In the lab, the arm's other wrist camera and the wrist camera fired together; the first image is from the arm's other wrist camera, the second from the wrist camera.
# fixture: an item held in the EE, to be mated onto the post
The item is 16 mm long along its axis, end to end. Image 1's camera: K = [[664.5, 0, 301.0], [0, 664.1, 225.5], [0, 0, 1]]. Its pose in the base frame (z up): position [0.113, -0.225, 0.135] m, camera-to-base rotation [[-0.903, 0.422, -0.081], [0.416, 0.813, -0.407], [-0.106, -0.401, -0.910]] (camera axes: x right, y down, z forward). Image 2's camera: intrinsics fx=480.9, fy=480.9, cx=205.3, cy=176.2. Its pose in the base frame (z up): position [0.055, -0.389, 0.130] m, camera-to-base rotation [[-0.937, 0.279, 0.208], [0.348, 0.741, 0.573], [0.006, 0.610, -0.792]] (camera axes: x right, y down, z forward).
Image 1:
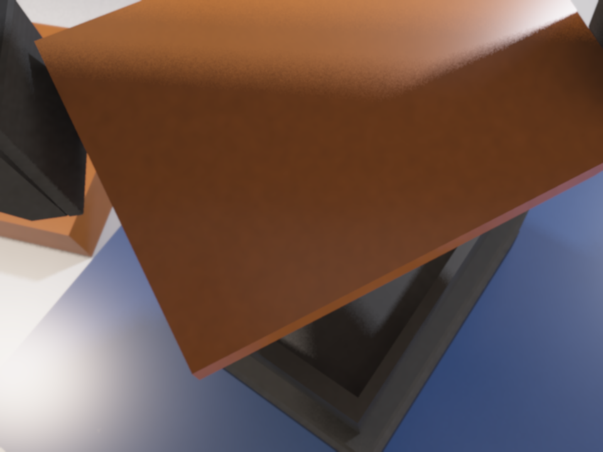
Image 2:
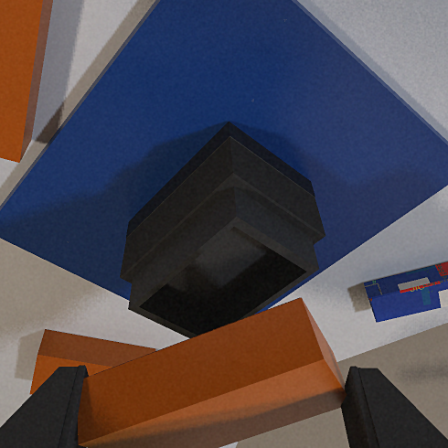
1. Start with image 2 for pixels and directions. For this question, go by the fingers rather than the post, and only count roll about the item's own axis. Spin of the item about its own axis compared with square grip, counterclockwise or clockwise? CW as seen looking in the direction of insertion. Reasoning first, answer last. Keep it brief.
Across its leading end, its midline runs from (117, 399) to (318, 326)
Square in the fingers, that would run from (103, 387) to (319, 342)
So it's rolled about 21° counterclockwise
=> counterclockwise
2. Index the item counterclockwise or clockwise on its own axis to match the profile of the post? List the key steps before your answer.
Across its leading end, its midline runs from (117, 399) to (318, 326)
Matched to the post, that would run from (150, 406) to (294, 311)
So it's rolled about 27° clockwise
=> counterclockwise
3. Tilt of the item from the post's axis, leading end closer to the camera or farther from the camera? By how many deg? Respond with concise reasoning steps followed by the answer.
If it were straight, the item would be seen about 59° from end-on
It's seen about 69° from end-on
Its rear end leans 69 - 59 = 10° farther from the camera, so its leading end points closer to the camera
=> 10 degrees closer
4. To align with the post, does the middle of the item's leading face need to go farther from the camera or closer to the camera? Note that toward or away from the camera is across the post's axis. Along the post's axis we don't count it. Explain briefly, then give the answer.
Image 2: leading end at (214, 364), post at (220, 289)
Image 1: leading end at (337, 139), post at (360, 230)
Let g be the gap along the axis, d the offset away from image 2's camera, and s the offset to the right in image 2
s ≈ -2.3 mm
In image 2 it looks 20.5 mm out along the axis: 0.78 g + 0.63 d + 0.01 s = 20.5
In image 1 it looks 13.1 mm out along the axis: 0.4 g - 0.91 d + 0.08 s = 13.1
Solving: g = 28.1 mm, d = -2.2 mm
=> farther
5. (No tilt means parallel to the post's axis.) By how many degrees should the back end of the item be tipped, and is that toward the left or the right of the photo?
11°, toward the left.
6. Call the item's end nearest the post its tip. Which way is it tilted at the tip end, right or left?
left
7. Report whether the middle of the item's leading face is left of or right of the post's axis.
left
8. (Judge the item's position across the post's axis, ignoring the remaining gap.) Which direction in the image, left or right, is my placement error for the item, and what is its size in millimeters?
Left, 2.3 mm
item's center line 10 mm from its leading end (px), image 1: (348, 109)
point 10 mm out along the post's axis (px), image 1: (359, 206)
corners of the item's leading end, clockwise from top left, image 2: (77, 379), (301, 296), (332, 350), (150, 414)
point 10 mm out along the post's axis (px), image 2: (221, 315)
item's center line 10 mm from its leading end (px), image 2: (222, 400)
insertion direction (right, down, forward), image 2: [-0.01, -0.61, 0.79]
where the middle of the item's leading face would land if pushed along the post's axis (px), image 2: (212, 285)
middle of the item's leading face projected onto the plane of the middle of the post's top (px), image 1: (346, 221)
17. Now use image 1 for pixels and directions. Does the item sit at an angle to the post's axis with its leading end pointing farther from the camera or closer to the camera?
farther
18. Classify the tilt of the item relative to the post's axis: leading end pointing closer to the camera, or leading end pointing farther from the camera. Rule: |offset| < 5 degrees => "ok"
farther
